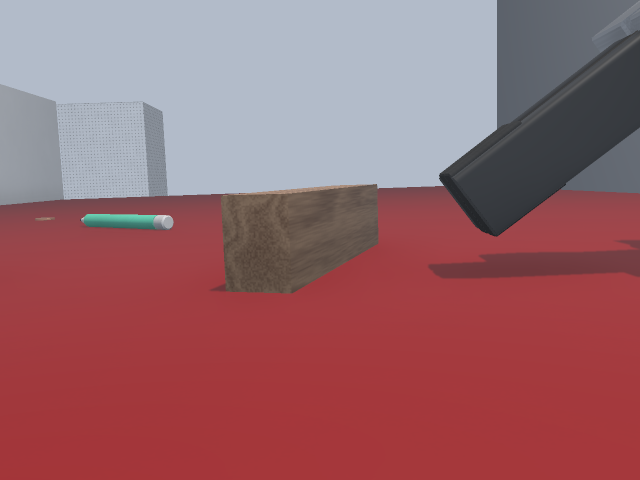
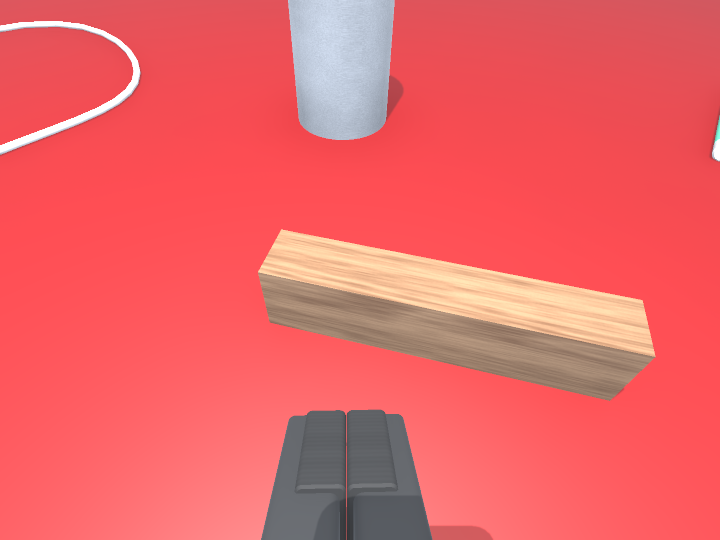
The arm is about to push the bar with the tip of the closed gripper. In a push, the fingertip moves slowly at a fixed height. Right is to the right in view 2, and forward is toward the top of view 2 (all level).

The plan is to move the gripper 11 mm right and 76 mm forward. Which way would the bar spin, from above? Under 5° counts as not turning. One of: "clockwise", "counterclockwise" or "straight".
clockwise

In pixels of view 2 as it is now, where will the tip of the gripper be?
(380, 248)

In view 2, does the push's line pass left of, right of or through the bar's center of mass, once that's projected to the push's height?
Left of it
